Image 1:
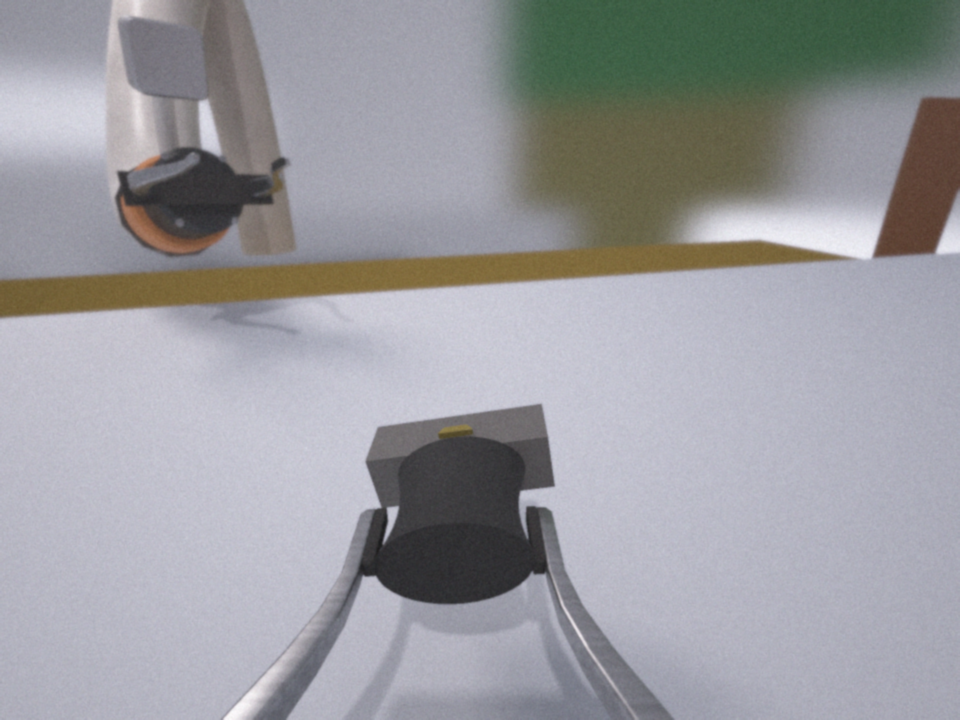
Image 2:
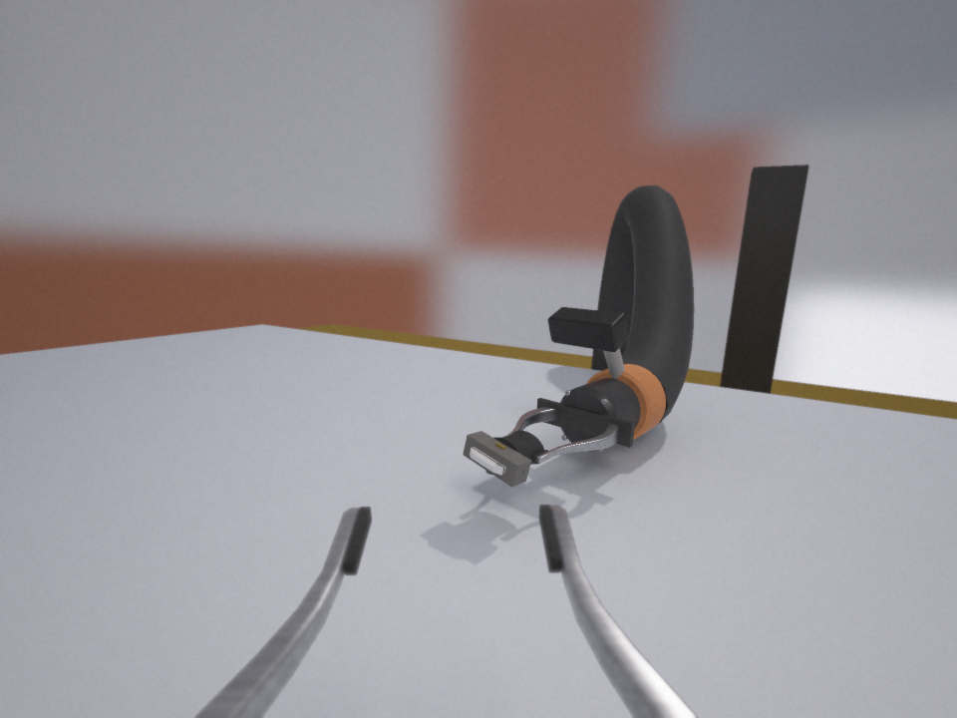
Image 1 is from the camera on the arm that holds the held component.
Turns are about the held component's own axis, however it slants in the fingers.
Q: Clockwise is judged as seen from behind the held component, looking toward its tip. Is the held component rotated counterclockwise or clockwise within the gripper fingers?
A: counterclockwise
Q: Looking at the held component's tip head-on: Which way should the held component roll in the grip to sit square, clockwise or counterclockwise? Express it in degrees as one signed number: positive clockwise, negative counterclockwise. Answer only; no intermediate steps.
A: -10
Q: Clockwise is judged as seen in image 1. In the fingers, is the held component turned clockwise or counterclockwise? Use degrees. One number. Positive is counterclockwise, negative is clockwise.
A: 10
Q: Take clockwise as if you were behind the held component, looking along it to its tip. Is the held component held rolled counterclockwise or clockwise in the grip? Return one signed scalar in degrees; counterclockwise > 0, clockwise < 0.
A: 10
